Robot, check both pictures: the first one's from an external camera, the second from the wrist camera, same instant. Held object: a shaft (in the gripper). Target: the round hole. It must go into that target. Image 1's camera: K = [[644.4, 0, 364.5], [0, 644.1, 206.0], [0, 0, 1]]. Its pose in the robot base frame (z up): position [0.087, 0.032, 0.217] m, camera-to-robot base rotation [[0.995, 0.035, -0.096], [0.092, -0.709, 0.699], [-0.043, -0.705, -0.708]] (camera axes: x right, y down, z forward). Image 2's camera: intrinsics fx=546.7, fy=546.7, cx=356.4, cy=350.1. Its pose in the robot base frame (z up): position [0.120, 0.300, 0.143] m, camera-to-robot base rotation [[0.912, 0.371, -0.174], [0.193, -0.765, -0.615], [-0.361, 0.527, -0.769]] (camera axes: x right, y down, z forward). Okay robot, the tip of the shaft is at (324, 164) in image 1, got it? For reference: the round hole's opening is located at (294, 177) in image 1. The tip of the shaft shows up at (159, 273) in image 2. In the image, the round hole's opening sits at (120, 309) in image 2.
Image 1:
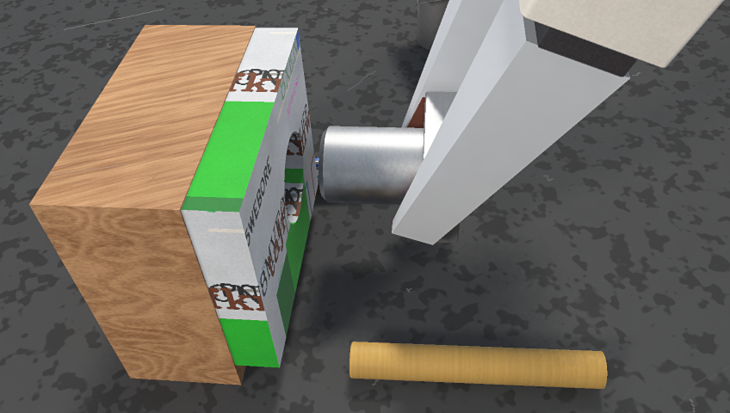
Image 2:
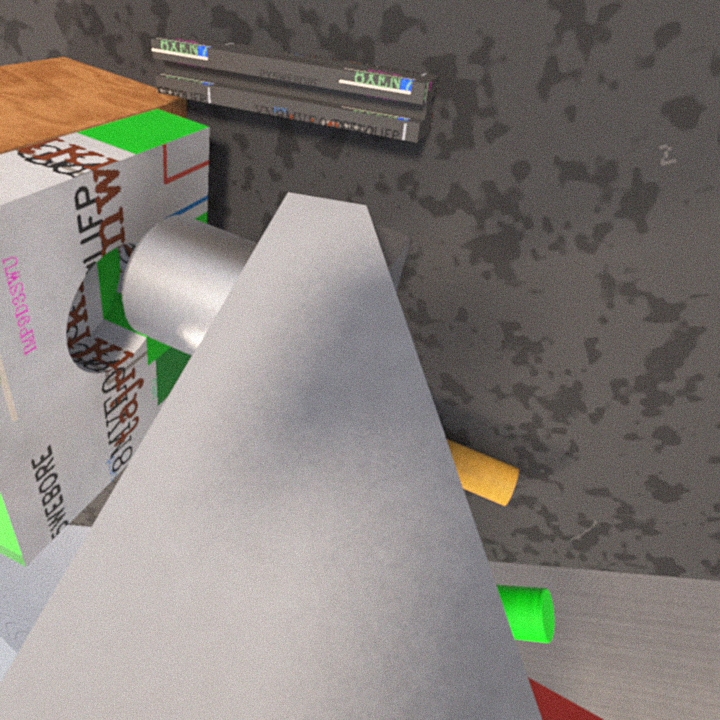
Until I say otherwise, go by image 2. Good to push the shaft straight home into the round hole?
Not yet. Move the shaft 0.012 m toward the bottom of the picture and 0.006 m away from the viewer. Then guide it straight in.
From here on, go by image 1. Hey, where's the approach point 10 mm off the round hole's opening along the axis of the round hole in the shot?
(320, 178)
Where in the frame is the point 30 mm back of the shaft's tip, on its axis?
(399, 166)
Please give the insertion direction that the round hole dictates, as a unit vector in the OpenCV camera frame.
[-0.99, -0.03, 0.10]
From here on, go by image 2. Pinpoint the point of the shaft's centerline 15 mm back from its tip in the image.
(213, 294)
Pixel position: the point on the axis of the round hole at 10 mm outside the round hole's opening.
(153, 323)
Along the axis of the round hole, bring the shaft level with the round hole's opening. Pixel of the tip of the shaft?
(127, 259)
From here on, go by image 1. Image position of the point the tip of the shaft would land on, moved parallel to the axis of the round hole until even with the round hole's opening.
(301, 163)
